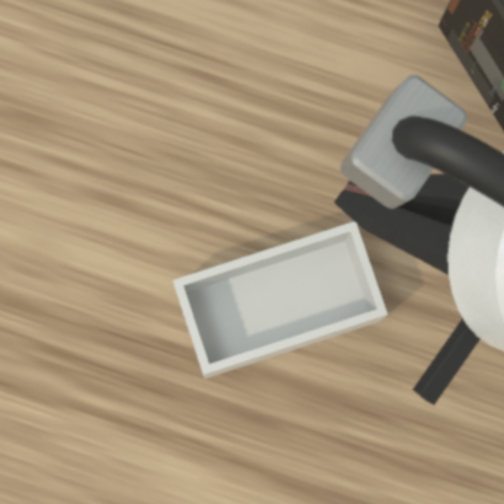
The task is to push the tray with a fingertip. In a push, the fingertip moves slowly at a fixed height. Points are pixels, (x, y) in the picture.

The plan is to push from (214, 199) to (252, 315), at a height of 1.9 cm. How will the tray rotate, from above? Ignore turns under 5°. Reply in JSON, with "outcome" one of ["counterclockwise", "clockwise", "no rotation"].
{"outcome": "counterclockwise"}
